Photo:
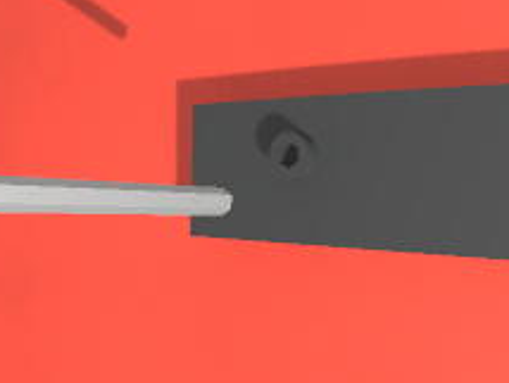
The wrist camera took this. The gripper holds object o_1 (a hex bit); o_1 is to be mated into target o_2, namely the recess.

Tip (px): (222, 201)
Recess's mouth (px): (288, 154)
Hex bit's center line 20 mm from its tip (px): (124, 198)
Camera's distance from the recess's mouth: 13.1 cm
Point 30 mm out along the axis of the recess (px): (180, 141)
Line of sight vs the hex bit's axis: 35 deg
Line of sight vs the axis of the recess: 30 deg
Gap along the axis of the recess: 28 mm
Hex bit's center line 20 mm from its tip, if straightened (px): (124, 198)
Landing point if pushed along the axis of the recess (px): (316, 205)

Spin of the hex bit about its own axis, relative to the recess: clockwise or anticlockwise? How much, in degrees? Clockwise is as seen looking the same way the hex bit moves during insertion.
Can't tell exactly from this view: somewhere between 25 deg clockwise and 5 deg anticlockwise. A closer look or another angle would help.

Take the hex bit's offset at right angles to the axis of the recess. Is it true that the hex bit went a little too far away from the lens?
No

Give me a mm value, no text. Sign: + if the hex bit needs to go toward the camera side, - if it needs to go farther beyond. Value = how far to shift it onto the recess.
-6
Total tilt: 0 deg
